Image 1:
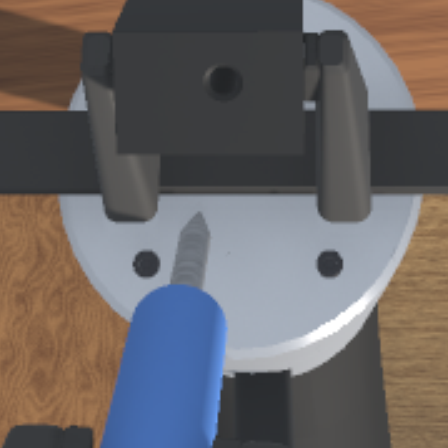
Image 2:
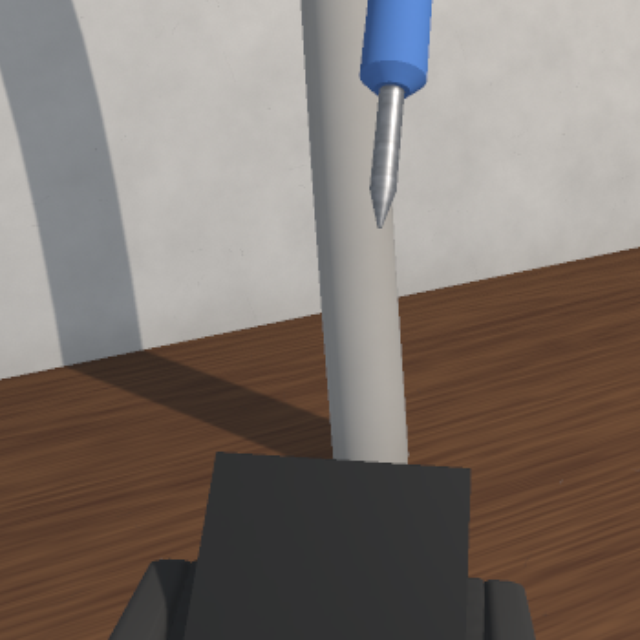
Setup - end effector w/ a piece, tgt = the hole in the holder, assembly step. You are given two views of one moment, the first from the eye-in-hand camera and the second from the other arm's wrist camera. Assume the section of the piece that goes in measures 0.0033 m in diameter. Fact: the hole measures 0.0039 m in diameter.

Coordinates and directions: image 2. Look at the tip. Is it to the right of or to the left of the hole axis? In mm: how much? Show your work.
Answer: Tip at (379, 228), hole at (366, 472)
Gap along the axis ≈ 26.4 mm
Pushed straight in, it lands at (356, 467)
Its miss has a component of 10.5 px to the left
Scale that way ≈ 9.45 px/mm
Offset = 10.5 / 9.45 = 1.1 mm
So: 1.1 mm left

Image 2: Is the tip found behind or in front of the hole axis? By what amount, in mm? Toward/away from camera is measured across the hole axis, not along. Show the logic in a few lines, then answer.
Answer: Image 2: tip at (379, 228), hole at (366, 472)
Image 1: tip at (199, 213), hole at (223, 82)
Let g be the gap along the axis, d the offset away from image 2's camera, and s the offset to the right in image 2
s ≈ -1.1 mm
In image 2 it looks 26.7 mm out along the axis: 0.99 g - 0.1 d = 26.7
In image 1 it looks 14.1 mm out along the axis: 0.39 g - 0.9 d - 0.2 s = 14.1
Solving: g = 26.6 mm, d = -3.9 mm
So: 3.9 mm in front

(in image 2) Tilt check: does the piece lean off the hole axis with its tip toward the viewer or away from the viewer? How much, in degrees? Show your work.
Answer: Tip at (379, 228)
30 mm back along its center line: (398, 21)
If it were straight, that would be at (399, 21)
The difference has a component of 0.2 px toward the viewer
At about 4.15 px/mm, that's 0.2 / 4.15 = 0.0 mm
Its rear end leans asin(0.0 / 30) = 0° that way
So: 0°
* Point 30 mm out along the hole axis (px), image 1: (204, 194)
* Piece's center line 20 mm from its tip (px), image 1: (180, 322)
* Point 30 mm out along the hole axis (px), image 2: (390, 213)
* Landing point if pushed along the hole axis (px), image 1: (216, 111)
